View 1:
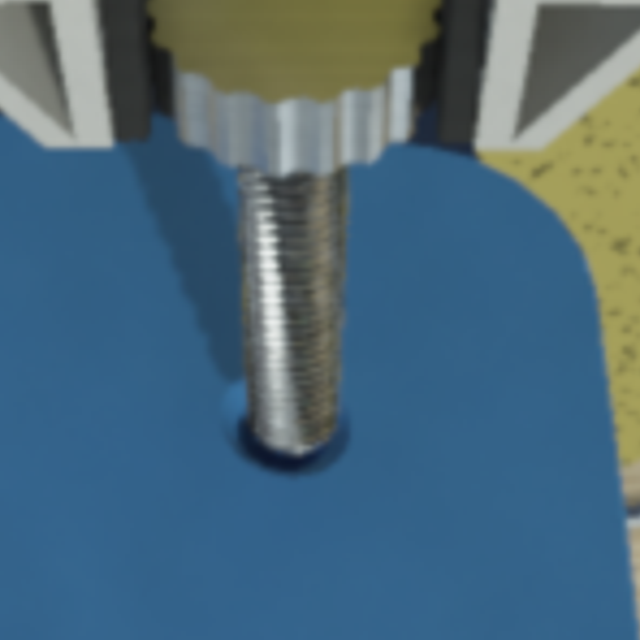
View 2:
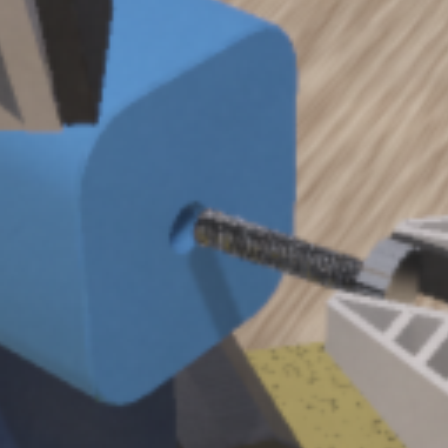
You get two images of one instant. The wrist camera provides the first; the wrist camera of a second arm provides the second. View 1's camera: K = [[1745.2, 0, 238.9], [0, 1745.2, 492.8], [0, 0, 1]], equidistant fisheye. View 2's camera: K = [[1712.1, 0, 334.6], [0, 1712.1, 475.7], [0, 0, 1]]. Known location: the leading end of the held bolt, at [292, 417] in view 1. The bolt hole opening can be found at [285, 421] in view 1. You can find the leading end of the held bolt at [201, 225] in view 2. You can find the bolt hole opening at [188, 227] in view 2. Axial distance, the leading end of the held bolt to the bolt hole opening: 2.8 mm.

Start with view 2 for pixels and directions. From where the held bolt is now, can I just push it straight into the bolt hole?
Not yet. Tilt the held bolt's tail end 7 deg toward the bottom of the picture and 7 deg toward the viewer, pivoting on its tip. Move the held bolt 1.3 mm toward the bottom of the picture and 1.1 mm away from the viewer. Then push it straight in.
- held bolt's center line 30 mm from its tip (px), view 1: [293, 75]
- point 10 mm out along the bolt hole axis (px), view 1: [313, 328]
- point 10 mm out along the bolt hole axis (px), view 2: [236, 251]
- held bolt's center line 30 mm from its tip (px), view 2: [372, 283]
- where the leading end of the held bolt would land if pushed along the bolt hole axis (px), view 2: [188, 218]
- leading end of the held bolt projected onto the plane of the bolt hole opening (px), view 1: [285, 442]
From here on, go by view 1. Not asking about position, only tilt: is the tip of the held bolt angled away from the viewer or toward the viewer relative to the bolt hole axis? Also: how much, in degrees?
away, 3 deg
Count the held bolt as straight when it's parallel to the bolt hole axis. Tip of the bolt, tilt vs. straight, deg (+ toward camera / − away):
-3°
